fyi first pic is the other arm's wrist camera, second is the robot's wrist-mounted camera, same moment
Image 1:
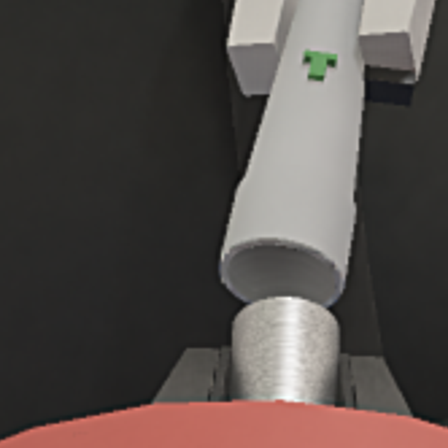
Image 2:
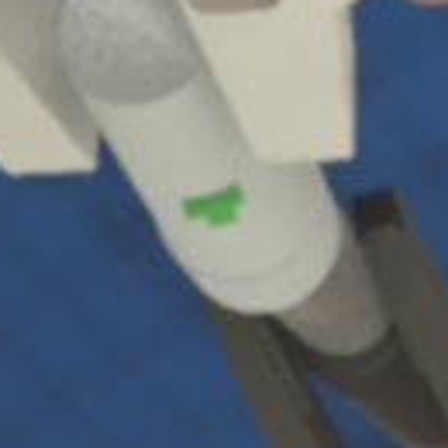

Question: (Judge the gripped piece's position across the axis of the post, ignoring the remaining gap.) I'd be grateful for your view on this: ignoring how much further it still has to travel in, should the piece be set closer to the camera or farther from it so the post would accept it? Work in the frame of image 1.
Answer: farther
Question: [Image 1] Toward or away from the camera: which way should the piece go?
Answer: Away from the camera
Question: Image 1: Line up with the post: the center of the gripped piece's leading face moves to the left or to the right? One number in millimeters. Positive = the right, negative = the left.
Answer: 1.3
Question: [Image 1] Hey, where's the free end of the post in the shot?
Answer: (285, 330)
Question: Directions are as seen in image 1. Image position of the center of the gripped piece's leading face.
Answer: (280, 279)
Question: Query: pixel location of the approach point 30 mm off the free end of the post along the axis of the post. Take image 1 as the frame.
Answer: (292, 203)
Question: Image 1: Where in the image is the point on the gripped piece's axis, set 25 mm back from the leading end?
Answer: (302, 172)
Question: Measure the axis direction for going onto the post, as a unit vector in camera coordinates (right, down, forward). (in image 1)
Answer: [-0.05, 0.81, -0.58]
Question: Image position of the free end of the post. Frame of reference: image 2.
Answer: (287, 243)
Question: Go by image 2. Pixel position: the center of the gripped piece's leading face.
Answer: (260, 234)
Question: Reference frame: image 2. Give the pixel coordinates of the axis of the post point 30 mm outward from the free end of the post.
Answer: (221, 171)
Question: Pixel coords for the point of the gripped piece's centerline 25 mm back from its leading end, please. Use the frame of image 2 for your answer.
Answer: (226, 178)
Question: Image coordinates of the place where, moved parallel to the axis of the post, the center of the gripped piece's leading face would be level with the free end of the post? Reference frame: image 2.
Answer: (281, 256)
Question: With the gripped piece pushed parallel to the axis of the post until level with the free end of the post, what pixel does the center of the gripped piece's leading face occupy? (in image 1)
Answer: (278, 324)
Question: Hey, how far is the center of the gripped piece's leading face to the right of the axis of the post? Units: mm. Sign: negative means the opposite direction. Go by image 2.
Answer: -0.7
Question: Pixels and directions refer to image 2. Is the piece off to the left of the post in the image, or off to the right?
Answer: It's off to the left.
